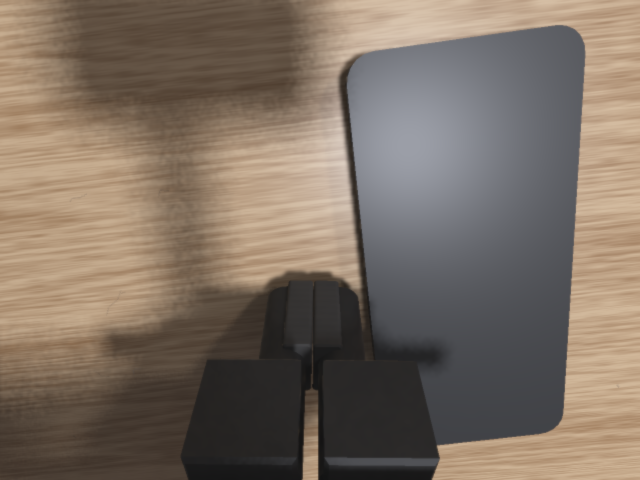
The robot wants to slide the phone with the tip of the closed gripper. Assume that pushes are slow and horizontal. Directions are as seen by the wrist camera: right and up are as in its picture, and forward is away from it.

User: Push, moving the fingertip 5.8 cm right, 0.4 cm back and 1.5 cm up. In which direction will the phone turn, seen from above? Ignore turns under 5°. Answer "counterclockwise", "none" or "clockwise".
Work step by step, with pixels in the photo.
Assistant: The push goes from (313, 302) to (488, 258).
In the photo, it goes mostly right.
The center of mass is at (464, 266).
The push's line passes through the center of mass.
Pushing right, through the center of mass, slides it with almost no turn.
Answer: none

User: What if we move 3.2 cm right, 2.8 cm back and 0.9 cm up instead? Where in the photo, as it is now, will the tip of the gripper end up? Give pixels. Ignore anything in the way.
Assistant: (429, 283)
